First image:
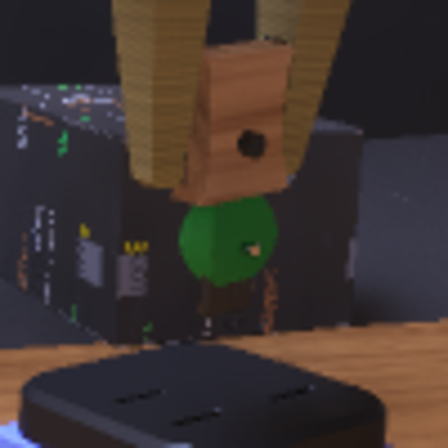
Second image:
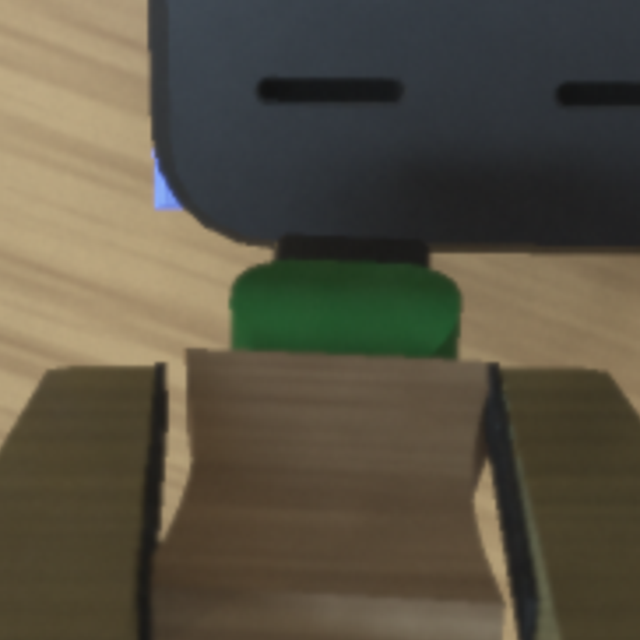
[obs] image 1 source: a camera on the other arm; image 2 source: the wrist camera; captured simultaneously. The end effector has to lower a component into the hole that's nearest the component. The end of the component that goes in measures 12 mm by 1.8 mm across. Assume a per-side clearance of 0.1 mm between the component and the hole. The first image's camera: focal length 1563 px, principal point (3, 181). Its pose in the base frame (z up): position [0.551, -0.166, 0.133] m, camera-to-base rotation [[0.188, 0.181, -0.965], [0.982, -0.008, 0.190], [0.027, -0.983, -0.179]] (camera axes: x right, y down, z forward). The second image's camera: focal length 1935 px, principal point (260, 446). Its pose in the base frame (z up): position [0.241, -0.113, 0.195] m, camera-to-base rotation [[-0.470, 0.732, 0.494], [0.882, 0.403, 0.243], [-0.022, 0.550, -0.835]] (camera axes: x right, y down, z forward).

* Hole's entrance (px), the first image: (197, 417)
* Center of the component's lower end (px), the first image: (225, 310)
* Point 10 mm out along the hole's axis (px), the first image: (200, 363)
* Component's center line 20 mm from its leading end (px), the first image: (230, 199)
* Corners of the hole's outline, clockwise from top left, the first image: (169, 422), (216, 409), (225, 413), (177, 425)
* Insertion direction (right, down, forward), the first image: [-0.03, 0.98, 0.18]
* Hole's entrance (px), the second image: (331, 92)
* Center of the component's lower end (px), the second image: (352, 246)
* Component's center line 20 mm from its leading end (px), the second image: (339, 391)
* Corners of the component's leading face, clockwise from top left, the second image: (279, 233), (426, 239), (425, 259), (279, 253)
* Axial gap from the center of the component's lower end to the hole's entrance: 20.4 mm
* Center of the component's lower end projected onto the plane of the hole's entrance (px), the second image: (348, 136)
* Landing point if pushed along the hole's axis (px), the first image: (219, 422)
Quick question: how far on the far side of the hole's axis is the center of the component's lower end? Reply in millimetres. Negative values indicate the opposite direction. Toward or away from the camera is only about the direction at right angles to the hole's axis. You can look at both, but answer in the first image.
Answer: -1.6
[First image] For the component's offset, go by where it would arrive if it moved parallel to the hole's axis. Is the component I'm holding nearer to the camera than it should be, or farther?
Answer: It's nearer than it should be.
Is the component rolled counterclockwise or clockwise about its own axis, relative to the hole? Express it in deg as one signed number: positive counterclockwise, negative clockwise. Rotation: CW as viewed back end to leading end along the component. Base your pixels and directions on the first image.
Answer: 0
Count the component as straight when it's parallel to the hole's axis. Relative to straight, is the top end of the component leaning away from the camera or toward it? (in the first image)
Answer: It leans 4 degrees toward the camera.
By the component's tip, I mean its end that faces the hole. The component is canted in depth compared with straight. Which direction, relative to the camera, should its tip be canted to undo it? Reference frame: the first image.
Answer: Toward the camera
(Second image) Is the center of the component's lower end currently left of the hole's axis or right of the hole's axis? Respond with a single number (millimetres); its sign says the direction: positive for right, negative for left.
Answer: 1.3
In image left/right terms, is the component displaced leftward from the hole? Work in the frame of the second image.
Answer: No
